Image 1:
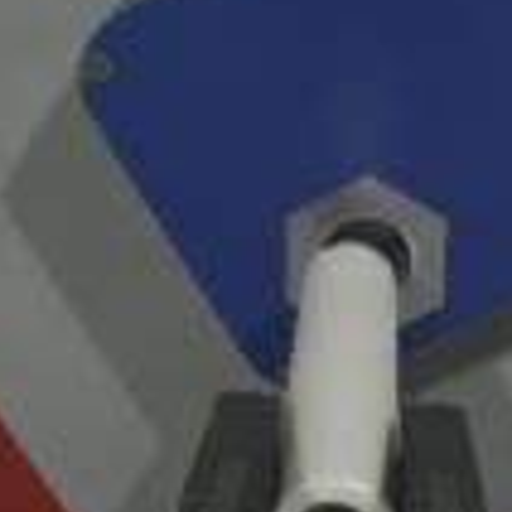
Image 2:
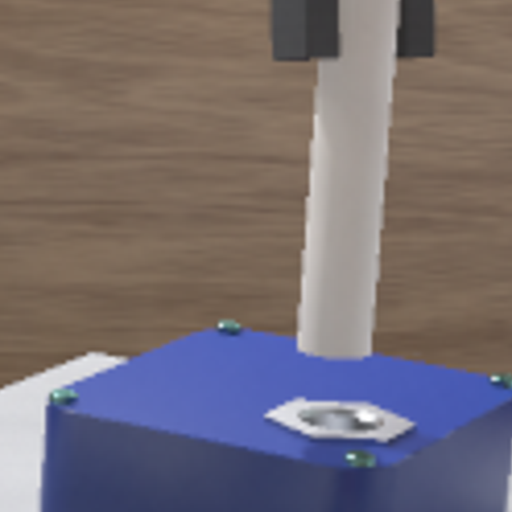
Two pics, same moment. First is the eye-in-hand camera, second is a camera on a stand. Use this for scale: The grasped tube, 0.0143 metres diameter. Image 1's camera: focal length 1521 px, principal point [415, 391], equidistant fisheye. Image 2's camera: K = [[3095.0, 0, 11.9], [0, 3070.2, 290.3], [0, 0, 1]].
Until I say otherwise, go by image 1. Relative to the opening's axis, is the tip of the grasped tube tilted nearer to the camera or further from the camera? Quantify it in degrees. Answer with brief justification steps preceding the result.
If it were straight, the grasped tube would be seen about 23° from end-on
It's seen about 21° from end-on
Its rear end leans 23 - 21 = 2° nearer to the camera, so its tip points further from the camera
Answer: further, 2°
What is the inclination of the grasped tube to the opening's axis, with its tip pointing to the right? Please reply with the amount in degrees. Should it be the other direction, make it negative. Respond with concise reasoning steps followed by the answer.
Tip at [349, 286]
50 mm back along its center line: [340, 428]
If it were straight, that would be at [339, 438]
The difference has a component of 0.1 px to the left
At about 7.94 px/mm, that's 0.1 / 7.94 = 0.0 mm
Its rear end leans asin(0.0 / 50) = 0° that way
Answer: 0
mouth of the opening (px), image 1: [366, 261]
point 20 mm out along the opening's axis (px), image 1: [364, 309]
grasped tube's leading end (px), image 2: [333, 350]
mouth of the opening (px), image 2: [340, 419]
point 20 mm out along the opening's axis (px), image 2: [350, 320]
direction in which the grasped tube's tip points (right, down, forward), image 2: [-0.06, 0.98, 0.20]
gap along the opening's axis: 13.9 mm
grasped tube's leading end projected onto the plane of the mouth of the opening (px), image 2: [327, 418]
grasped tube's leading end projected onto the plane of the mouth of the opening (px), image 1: [351, 254]
